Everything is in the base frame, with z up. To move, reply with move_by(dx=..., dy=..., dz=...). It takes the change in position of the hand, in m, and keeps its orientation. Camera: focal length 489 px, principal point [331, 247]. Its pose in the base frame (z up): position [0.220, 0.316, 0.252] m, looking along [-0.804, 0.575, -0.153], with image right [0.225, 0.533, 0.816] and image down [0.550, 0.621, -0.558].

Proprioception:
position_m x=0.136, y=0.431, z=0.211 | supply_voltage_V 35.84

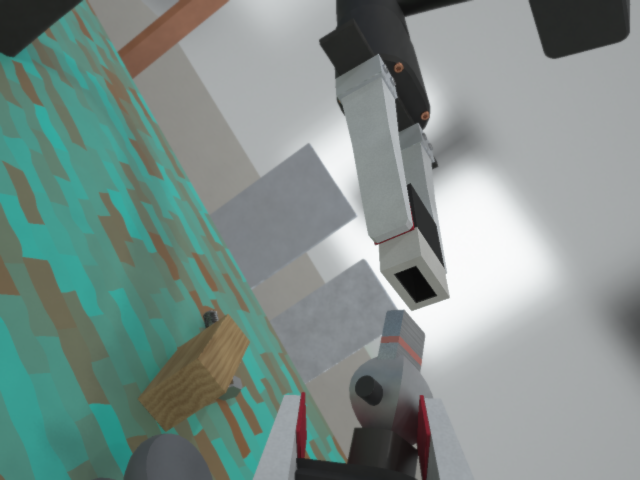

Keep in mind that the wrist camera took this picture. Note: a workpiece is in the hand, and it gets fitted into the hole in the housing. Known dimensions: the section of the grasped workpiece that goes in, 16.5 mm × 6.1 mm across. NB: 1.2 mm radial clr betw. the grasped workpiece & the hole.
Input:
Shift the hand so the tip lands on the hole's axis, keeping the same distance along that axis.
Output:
move_by(dx=0.000, dy=0.014, dz=0.000)
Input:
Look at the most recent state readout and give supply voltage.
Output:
35.84 V
